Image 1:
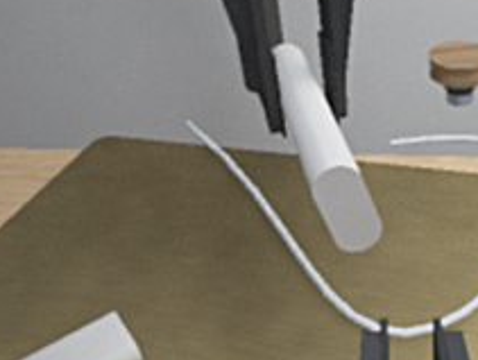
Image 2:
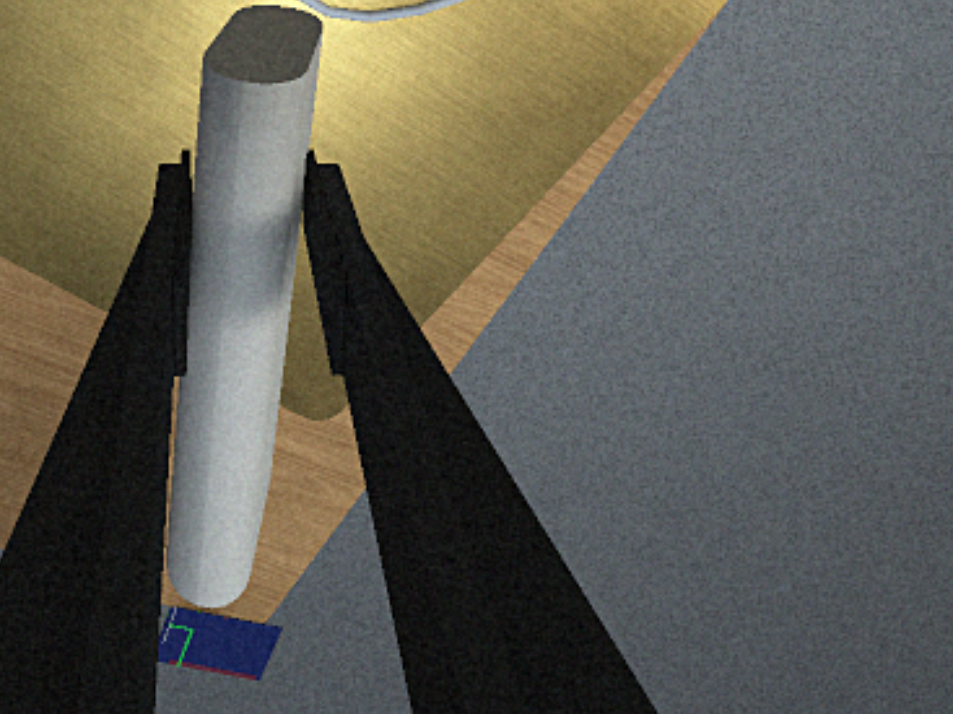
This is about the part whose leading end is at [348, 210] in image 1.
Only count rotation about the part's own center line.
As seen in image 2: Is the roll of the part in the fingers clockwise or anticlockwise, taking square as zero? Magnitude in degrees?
15° clockwise
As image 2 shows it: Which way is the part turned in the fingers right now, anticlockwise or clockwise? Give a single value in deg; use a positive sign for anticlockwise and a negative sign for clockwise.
-15
